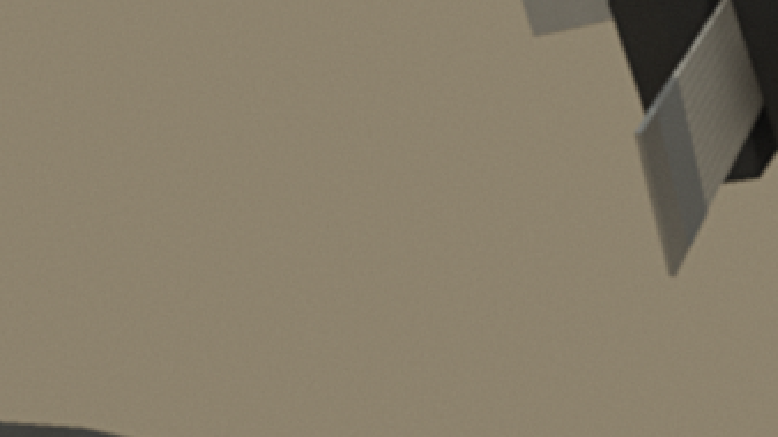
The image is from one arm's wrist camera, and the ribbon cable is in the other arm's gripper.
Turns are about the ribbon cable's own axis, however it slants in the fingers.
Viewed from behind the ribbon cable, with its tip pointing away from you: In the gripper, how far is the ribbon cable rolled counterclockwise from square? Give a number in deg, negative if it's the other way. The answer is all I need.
10

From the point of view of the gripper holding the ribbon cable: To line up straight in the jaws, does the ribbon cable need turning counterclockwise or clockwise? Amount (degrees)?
10° clockwise

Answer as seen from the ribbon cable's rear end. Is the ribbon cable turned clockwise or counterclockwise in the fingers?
counterclockwise

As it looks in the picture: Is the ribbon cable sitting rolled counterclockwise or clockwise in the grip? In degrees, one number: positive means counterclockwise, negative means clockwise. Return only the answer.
-10
